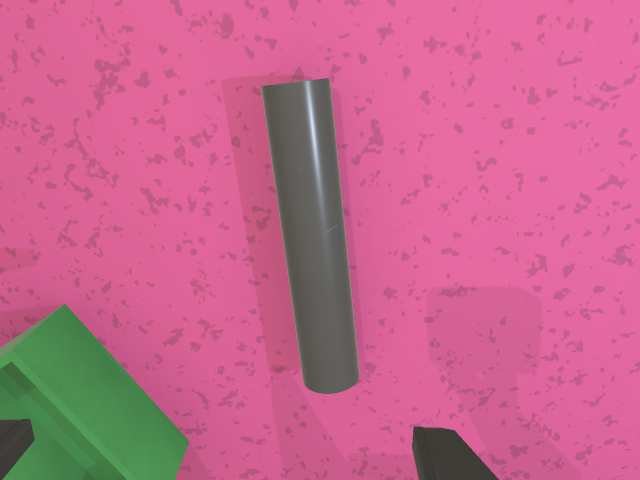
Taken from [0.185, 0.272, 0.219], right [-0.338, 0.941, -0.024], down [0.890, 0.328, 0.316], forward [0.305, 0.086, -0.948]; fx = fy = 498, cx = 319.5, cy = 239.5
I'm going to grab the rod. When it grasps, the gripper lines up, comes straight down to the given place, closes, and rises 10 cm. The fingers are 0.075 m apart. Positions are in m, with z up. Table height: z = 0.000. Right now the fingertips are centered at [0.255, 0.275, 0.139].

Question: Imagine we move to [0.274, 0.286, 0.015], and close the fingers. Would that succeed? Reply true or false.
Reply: true

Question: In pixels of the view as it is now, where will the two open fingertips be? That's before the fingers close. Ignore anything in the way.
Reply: [209, 283] and [376, 286]

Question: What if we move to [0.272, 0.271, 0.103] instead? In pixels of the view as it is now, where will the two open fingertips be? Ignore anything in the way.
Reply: [82, 386] and [354, 391]

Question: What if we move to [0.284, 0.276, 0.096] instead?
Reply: [102, 409] and [353, 414]
